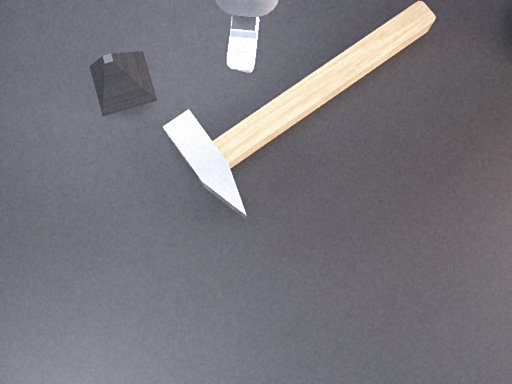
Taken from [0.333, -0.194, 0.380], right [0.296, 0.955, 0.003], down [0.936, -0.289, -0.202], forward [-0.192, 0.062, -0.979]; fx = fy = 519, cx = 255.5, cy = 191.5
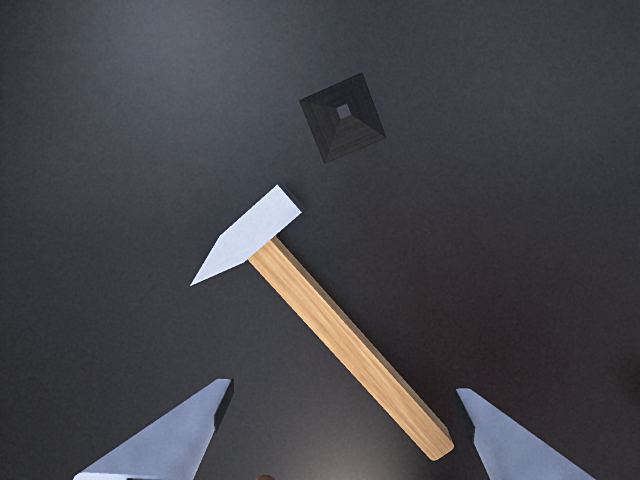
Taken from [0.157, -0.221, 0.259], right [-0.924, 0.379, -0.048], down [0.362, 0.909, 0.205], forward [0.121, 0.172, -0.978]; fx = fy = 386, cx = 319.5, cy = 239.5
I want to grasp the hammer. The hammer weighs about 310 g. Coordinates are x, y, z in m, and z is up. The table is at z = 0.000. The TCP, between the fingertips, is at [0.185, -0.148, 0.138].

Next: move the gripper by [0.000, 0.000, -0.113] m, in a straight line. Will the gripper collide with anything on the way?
No

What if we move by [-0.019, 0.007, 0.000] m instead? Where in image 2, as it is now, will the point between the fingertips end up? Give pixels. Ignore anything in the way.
[401, 388]

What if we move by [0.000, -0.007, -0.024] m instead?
[335, 341]

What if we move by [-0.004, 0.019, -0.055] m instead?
[361, 354]

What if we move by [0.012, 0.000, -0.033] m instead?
[314, 354]

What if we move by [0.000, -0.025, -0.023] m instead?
[317, 302]

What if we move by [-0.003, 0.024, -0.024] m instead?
[369, 402]

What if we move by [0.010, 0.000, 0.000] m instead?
[314, 399]
